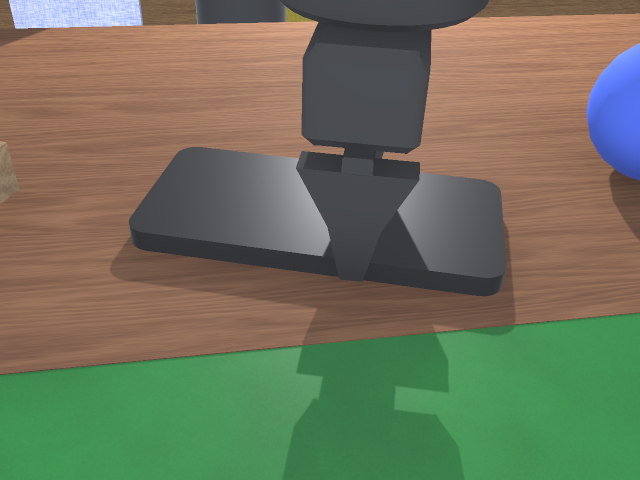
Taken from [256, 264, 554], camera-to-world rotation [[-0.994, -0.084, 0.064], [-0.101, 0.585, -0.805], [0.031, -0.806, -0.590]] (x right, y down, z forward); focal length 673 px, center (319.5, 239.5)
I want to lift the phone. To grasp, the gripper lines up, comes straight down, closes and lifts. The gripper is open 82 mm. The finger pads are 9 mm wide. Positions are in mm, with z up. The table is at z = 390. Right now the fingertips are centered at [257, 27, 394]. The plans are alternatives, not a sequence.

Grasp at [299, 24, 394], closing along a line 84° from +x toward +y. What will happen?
It's held firmly, and lifts cleanly.

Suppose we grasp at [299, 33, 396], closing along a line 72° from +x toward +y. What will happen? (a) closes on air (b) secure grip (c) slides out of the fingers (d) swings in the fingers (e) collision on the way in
e

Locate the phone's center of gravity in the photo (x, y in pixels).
[323, 212]

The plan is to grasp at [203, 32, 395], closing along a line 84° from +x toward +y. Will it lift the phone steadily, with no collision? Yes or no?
Yes

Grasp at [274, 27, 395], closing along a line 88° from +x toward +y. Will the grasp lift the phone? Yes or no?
Yes

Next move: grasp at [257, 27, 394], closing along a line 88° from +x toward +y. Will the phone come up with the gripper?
Yes
